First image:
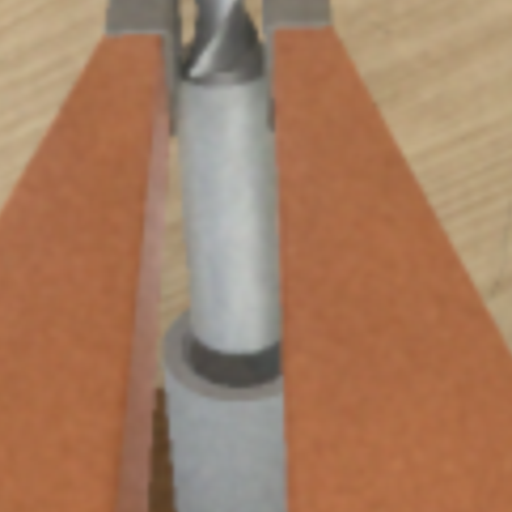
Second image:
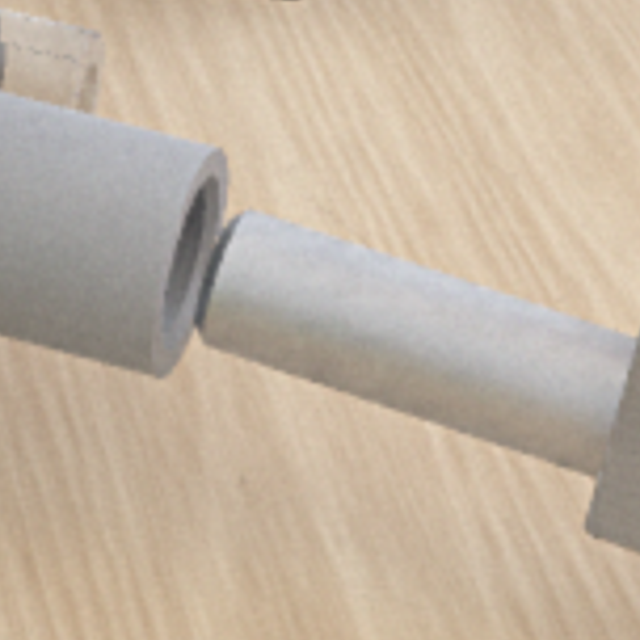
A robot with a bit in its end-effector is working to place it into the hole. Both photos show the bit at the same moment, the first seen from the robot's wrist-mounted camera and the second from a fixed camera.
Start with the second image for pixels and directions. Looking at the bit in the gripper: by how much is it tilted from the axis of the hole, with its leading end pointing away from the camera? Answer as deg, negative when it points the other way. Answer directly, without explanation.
-2

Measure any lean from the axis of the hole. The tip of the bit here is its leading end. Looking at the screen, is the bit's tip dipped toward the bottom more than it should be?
No

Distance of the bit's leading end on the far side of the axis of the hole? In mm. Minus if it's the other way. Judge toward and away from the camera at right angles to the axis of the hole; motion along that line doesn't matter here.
+0.2
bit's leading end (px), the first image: [240, 330]
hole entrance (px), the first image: [241, 345]
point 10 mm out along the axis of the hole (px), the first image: [238, 281]
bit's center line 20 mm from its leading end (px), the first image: [231, 191]
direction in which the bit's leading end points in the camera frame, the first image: [0.07, 0.88, 0.47]
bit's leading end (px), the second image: [214, 272]
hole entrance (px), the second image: [190, 263]
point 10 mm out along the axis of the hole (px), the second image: [307, 293]
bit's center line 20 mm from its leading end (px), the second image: [445, 350]
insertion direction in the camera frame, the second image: [-0.94, -0.24, 0.23]
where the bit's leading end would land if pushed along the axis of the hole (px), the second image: [190, 266]
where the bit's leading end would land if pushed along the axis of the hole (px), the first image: [241, 343]
